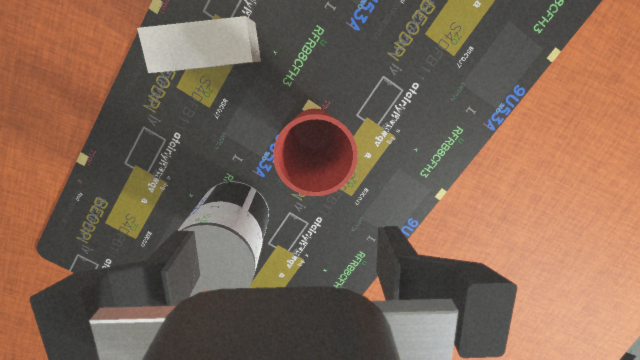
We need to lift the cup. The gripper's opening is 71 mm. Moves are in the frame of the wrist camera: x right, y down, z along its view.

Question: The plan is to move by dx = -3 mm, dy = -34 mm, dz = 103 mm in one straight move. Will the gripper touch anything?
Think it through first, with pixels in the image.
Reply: Path of the gripper's tip: (287, 251) to (297, 170)
Height above the table: 239 mm to 131 mm
Nothing is in the way.
Answer: No
